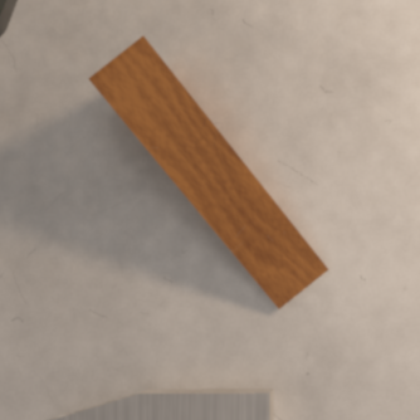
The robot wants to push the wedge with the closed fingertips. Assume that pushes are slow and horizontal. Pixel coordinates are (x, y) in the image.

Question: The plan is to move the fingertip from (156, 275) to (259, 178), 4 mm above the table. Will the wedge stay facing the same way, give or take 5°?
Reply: No.
